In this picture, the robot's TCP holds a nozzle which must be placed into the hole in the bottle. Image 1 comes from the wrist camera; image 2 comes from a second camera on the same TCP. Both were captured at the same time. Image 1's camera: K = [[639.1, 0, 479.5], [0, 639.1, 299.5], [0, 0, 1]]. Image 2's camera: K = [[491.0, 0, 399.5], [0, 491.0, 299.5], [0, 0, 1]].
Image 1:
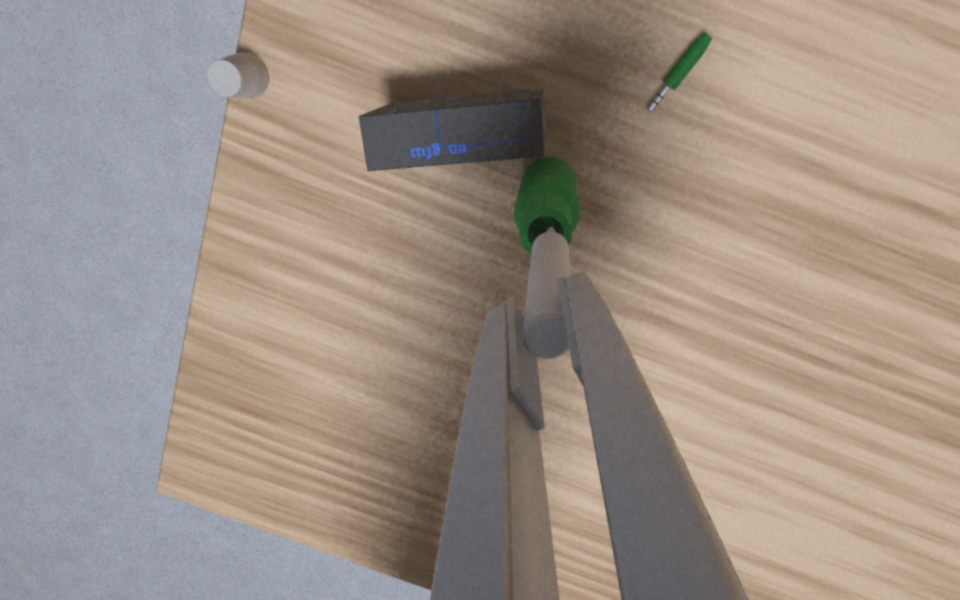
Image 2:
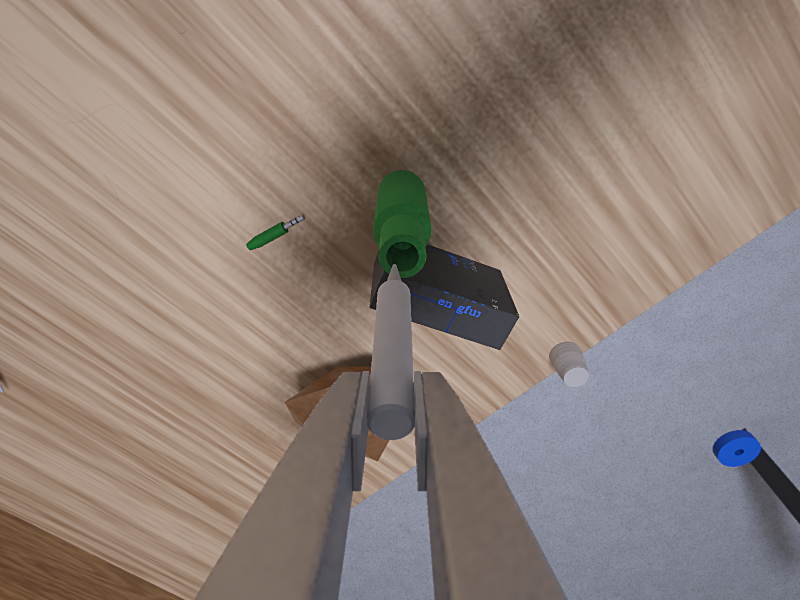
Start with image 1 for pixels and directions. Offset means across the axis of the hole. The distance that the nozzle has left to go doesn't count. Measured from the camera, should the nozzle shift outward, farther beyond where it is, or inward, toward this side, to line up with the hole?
Outward

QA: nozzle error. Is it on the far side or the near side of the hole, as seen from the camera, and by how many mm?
Near side, 3.4 mm

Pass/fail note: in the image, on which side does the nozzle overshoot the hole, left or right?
Right

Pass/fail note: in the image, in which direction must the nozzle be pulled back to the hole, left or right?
Left
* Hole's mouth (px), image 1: [545, 233]
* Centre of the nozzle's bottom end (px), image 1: [551, 229]
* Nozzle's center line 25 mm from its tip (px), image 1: [550, 249]
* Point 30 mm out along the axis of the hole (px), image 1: [543, 258]
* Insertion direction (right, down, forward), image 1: [0.11, -0.38, 0.92]
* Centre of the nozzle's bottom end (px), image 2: [394, 265]
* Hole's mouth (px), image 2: [402, 256]
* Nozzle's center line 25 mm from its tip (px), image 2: [393, 293]
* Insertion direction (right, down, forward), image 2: [0.00, -0.49, 0.87]
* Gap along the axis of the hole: 4.7 mm
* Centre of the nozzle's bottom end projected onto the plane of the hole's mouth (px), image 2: [394, 261]
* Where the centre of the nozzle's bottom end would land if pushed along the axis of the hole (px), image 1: [551, 225]
